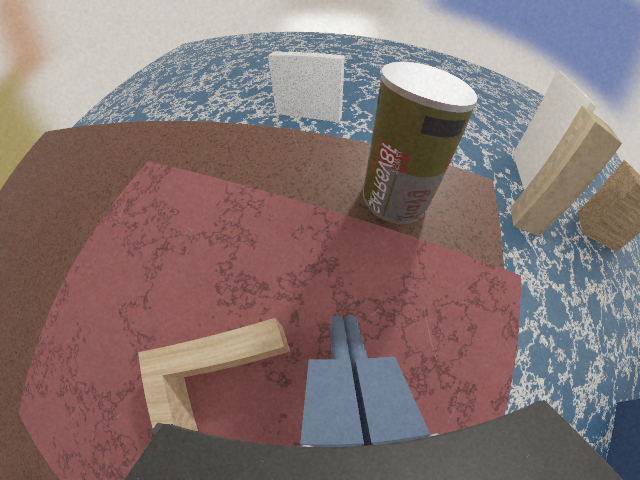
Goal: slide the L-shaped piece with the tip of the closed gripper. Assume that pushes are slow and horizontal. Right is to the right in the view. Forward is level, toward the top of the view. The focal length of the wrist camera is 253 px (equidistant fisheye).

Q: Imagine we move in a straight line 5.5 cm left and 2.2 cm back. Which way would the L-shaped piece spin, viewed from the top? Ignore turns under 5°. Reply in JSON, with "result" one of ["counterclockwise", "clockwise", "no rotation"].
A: {"result": "no rotation"}
